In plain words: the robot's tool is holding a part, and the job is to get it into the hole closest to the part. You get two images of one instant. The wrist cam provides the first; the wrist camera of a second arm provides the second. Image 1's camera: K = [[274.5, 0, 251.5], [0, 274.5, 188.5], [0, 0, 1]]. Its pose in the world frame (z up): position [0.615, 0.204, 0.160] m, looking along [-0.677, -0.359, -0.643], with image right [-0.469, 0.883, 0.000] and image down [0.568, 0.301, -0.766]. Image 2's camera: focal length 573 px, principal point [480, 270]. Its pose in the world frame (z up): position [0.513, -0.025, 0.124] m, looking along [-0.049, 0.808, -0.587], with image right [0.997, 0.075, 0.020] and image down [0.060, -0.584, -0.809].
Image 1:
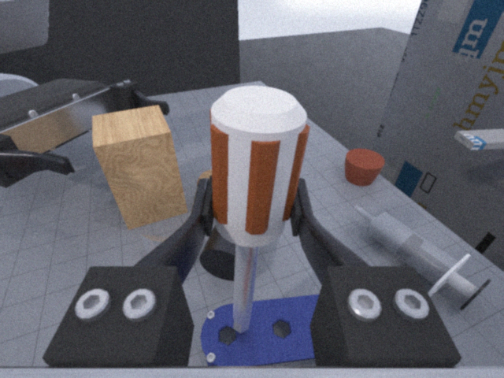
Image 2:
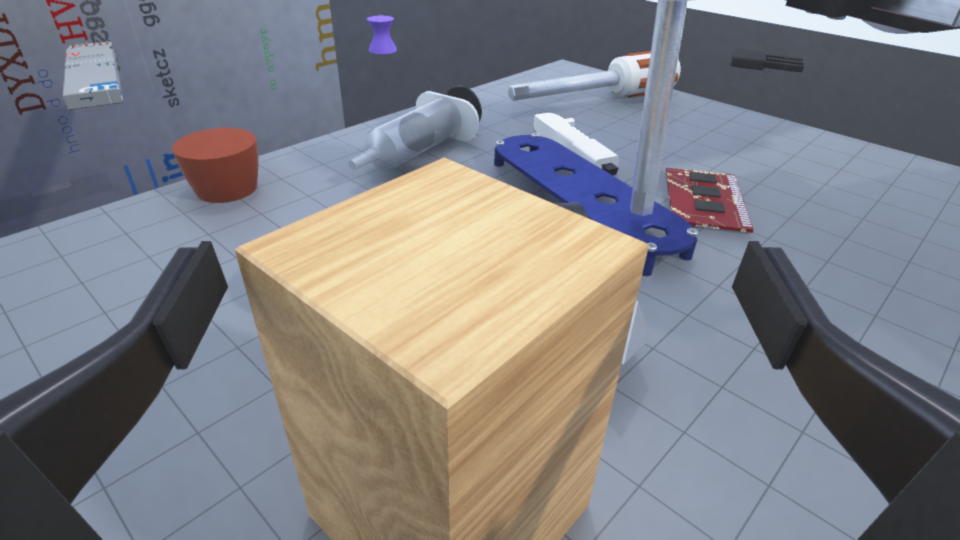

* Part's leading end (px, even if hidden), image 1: [241, 324]
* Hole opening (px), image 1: [227, 334]
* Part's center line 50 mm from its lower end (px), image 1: [245, 267]
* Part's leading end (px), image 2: [640, 211]
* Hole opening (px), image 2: [656, 229]
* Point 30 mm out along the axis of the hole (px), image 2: [673, 156]
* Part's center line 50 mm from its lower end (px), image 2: [661, 77]
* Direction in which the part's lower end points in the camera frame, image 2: [0.02, 0.84, 0.54]
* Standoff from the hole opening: 4.6 mm
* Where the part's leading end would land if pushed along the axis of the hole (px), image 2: [638, 222]
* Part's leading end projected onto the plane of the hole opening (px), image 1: [241, 328]

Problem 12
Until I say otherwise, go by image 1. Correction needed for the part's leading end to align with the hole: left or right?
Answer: Left

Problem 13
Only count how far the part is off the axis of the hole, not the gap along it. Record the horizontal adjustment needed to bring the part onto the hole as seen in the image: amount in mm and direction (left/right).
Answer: 7.4 mm left

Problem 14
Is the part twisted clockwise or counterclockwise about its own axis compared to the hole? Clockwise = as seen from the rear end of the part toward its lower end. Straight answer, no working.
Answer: Clockwise

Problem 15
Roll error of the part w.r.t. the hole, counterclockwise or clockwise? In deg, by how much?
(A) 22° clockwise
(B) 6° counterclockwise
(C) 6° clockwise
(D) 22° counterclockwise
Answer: C

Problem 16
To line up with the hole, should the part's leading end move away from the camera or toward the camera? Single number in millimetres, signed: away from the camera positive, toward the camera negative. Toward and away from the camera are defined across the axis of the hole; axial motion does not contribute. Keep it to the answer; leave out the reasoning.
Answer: -1.7

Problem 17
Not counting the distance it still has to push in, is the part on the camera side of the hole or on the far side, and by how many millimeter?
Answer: On the far side, 1.7 mm.

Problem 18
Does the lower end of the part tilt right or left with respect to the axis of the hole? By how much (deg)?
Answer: Left, 4°
